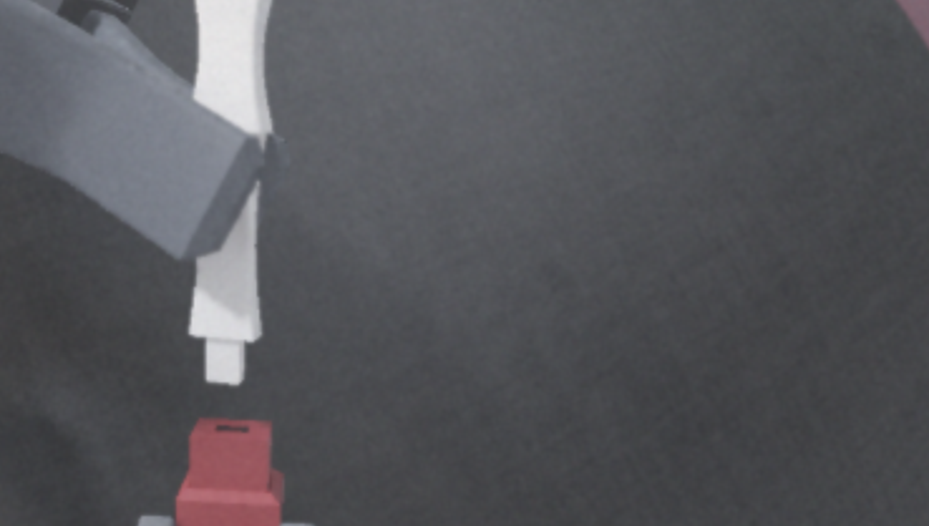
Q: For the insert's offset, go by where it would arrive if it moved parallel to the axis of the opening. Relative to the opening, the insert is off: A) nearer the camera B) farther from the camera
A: A
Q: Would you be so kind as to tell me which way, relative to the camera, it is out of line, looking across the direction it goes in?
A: Toward the camera
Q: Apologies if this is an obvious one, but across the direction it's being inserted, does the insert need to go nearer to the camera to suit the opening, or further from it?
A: further
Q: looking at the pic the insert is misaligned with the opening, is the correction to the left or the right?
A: to the right
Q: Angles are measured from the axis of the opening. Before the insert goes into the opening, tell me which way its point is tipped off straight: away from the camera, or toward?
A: Away
